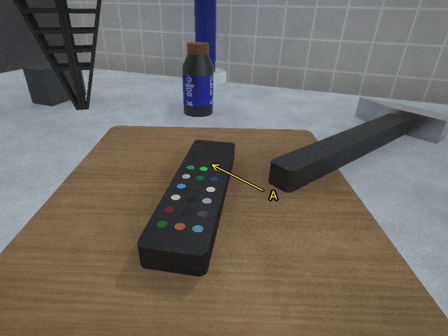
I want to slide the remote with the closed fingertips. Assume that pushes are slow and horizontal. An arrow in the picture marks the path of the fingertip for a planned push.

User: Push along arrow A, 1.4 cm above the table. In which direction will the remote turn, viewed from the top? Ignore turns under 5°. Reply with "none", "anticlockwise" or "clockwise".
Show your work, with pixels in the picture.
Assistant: The push goes from [263, 190] to [212, 164].
In the picture, it goes mostly left.
The center of mass is at [199, 189]. Projected to the push's height, it's at [199, 184].
The push's line passes above the center of mass.
Pushing left, above the center of mass, turns it counterclockwise.
Answer: anticlockwise
